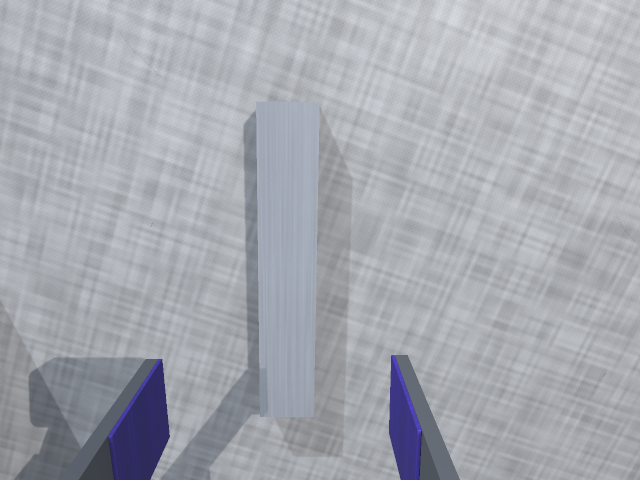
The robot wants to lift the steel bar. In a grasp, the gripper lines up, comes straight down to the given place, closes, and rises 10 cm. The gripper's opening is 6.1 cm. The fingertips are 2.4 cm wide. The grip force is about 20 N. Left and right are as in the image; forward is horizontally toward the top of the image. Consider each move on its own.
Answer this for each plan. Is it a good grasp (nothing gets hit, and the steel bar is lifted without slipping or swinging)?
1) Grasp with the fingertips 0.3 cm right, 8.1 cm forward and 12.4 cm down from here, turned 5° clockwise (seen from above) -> No.
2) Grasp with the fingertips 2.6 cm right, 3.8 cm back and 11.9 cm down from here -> No.
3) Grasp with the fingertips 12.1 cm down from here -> Yes.
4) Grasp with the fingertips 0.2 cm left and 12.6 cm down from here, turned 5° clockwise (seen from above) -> Yes.
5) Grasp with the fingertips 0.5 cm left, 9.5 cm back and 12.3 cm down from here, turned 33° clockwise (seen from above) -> No.
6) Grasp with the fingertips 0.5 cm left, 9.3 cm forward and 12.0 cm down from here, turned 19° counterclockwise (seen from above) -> No.
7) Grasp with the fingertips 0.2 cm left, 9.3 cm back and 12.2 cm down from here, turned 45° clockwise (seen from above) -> No.
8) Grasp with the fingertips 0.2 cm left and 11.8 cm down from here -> Yes.
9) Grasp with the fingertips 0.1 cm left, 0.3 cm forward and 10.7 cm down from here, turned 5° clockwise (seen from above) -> No.
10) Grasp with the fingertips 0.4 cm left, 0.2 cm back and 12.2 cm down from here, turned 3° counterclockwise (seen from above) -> Yes.
